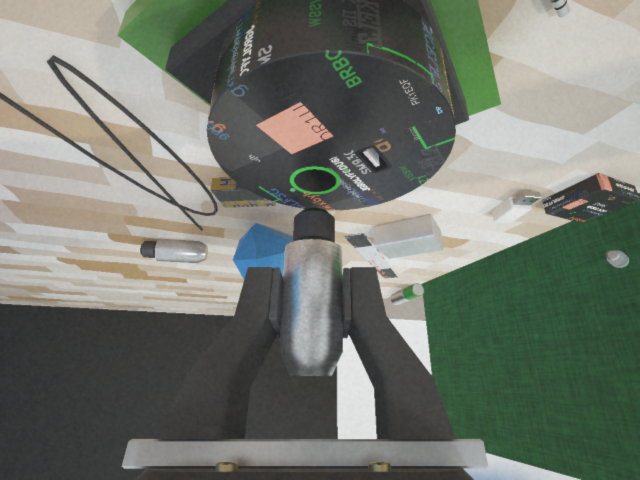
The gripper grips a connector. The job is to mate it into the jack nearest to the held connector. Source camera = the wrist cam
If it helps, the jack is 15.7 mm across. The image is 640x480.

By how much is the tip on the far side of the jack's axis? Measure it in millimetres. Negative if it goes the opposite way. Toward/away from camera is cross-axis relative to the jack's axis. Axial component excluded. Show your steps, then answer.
Tip at (314, 213), jack at (315, 181)
Gap along the axis ≈ 10.1 mm
Pushed straight in, it lands at (315, 190)
Its miss has a component of 9.3 px further from the camera
Scale that way ≈ 1.39 px/mm
Offset = 9.3 / 1.39 = 6.7 mm
So: 6.7
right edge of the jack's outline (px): (336, 181)
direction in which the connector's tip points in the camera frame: [0.01, -0.93, 0.36]
